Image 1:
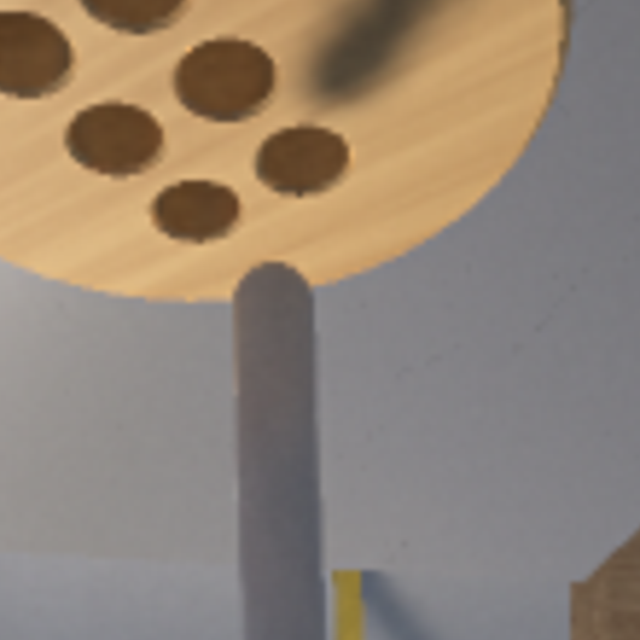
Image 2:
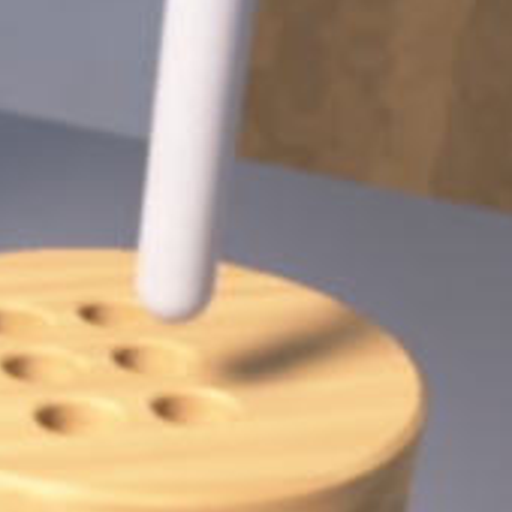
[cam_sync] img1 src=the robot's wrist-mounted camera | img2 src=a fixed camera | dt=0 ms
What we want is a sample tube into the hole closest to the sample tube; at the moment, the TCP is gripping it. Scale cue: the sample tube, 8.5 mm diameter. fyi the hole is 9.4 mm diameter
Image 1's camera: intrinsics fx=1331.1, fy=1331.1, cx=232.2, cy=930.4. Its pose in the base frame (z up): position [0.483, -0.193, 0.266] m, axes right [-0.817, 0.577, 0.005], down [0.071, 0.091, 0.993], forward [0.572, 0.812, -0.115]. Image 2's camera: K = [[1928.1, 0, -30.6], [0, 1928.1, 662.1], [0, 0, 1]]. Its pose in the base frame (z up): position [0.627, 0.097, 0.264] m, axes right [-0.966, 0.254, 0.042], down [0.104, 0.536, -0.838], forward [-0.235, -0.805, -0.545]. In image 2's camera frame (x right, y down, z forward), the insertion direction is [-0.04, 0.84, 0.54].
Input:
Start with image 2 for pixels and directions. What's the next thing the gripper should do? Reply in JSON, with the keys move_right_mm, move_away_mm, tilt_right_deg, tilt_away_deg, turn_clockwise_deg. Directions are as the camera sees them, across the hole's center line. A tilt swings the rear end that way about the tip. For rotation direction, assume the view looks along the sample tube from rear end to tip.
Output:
{"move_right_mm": 3.6, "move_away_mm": 1.1, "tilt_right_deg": -1, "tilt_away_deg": 1, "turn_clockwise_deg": 0}
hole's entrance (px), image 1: [303, 162]
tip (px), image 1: [271, 268]
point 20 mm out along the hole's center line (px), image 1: [305, 346]
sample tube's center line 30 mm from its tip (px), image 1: [280, 550]
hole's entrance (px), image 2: [194, 407]
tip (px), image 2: [171, 321]
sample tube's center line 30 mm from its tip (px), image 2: [205, 43]
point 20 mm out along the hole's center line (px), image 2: [214, 235]
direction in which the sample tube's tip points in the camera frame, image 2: [-0.06, 0.83, 0.56]
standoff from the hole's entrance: 10.4 mm
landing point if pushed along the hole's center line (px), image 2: [161, 408]
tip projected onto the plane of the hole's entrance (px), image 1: [270, 175]
